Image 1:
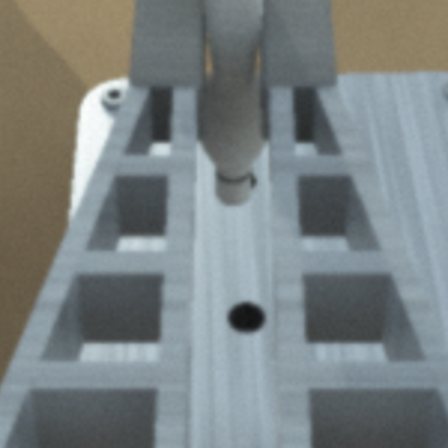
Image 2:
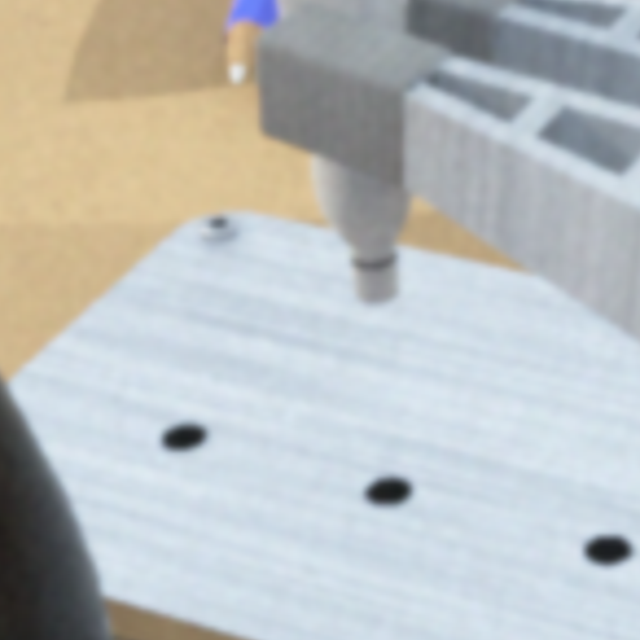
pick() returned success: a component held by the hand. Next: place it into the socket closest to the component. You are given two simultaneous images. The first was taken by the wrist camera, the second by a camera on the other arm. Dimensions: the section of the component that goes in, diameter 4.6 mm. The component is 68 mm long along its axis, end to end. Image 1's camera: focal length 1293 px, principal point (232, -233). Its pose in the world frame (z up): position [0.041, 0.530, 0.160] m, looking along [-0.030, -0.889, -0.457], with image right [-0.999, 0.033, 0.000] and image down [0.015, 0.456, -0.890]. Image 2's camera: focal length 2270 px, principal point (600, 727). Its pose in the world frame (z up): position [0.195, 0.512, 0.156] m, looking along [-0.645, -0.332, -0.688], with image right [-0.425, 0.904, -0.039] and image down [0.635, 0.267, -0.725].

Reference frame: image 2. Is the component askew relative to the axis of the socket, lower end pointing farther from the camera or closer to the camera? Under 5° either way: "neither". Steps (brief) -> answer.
If it were straight, the component would be seen about 58° from end-on
It's seen about 58° from end-on
Its tail end leans 58 - 58 = 0°
Final answer: neither
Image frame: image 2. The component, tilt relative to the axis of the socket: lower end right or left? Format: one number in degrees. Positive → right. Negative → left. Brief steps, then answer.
Lower end at (377, 292)
10 mm back along its center line: (366, 200)
If it were straight, that would be at (366, 199)
The difference has a component of 0.0 px right
At about 10.81 px/mm, that's 0.0 / 10.81 = 0.0 mm
Its tail end leans asin(0.0 / 10) = 0° that way
Final answer: 0
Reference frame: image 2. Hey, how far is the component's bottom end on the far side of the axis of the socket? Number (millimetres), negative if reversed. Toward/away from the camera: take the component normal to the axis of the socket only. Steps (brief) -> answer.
Image 2: lower end at (377, 292), socket at (388, 491)
Image 1: lower end at (233, 193), socket at (246, 317)
Let g be the gap along the axis, d the offset away from image 2's camera, and s the offset to the right in image 2
s ≈ 1.4 mm
In image 2 it looks 19.0 mm out along the axis: 0.8 g + 0.6 d = 19.0
In image 1 it looks -1.8 mm across the axis (right is positive): 0.81 d + 0.59 s = -1.8
Solving: g = 26.2 mm, d = -3.2 mm
Final answer: -3.2
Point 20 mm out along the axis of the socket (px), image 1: (247, 211)
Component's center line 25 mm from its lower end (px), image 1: (232, 36)
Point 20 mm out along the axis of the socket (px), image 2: (367, 330)
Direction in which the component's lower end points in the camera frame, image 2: [0.04, 0.72, 0.69]
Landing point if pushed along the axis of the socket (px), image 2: (404, 508)
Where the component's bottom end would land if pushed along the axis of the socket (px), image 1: (233, 336)
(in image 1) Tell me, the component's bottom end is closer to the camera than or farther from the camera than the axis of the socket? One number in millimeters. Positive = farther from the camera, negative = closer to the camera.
-3.0
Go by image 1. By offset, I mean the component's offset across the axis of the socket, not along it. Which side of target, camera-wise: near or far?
Near.
